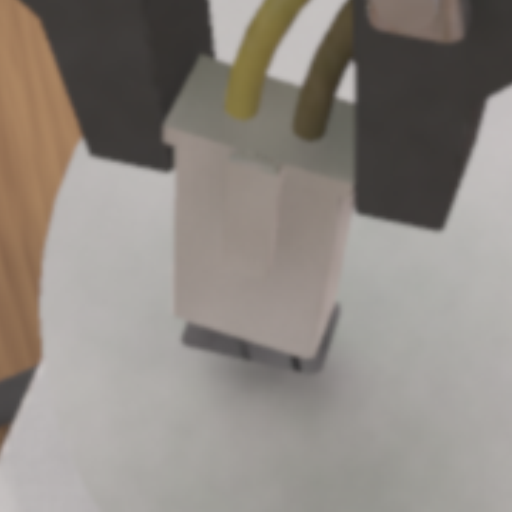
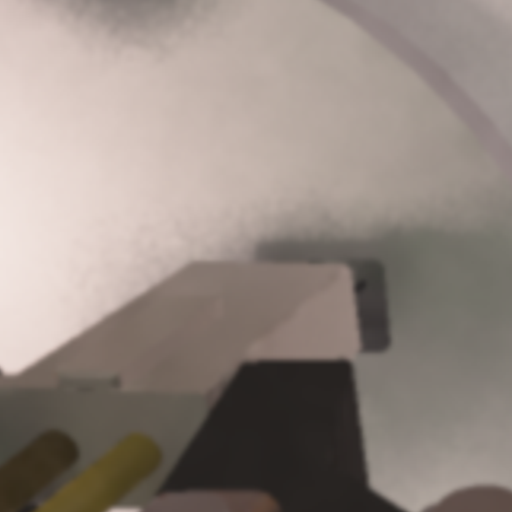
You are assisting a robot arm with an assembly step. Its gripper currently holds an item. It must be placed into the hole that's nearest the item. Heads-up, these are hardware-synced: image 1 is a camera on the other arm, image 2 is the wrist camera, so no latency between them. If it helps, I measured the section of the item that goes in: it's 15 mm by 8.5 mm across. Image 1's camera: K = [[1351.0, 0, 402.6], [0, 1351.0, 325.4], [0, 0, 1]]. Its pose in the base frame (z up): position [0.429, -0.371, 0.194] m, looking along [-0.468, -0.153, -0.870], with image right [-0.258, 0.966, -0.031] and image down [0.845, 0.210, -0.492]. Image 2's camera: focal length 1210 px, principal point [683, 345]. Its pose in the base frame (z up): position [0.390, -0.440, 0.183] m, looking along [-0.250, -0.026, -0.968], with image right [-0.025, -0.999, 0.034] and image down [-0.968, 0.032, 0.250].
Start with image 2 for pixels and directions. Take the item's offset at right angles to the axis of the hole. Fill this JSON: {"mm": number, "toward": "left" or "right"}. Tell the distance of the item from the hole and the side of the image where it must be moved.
{"mm": 1, "toward": "right"}
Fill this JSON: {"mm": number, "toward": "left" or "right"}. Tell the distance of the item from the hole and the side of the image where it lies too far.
{"mm": 1, "toward": "left"}
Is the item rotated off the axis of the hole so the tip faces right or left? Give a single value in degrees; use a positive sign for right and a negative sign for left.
+9
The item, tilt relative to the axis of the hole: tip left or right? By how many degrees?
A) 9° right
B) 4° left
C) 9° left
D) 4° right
A
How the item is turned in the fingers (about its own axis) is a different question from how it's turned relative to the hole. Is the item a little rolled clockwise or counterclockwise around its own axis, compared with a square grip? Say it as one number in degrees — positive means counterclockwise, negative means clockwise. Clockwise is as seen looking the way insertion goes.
+1
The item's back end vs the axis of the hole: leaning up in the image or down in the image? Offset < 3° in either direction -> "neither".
Down
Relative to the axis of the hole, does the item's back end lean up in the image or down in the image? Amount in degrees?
Down, 8°
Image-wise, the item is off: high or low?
High
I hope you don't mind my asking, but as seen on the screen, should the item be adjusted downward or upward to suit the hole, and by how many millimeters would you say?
Downward, 2 mm
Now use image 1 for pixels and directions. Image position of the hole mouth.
[261, 323]
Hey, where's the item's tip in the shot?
[254, 307]
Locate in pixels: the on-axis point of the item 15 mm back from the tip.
[264, 213]
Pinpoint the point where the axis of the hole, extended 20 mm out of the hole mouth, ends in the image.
[235, 217]
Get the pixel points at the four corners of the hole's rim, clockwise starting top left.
[206, 273], [344, 302], [319, 376], [177, 344]
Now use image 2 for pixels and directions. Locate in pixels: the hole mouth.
[304, 308]
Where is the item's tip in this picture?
[275, 306]
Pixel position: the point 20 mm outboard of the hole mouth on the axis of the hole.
[235, 364]
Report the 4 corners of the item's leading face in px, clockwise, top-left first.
[187, 259], [351, 262], [362, 353], [203, 348]
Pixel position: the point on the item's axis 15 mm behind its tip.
[193, 374]
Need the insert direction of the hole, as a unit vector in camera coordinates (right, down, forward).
[-0.03, -0.25, 0.97]
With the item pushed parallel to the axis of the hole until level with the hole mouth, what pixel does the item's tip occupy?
[296, 291]
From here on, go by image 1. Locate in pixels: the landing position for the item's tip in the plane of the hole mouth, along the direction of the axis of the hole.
[262, 338]
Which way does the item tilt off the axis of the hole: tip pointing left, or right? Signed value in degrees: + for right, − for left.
-12
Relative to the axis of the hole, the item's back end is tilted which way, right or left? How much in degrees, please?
Right, 12°
